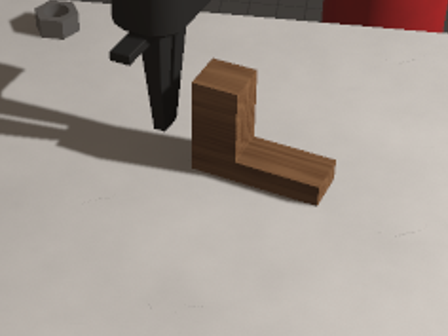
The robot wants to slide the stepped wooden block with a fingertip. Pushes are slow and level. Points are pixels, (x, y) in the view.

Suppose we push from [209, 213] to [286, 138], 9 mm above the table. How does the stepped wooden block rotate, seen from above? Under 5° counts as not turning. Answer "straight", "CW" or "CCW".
CCW
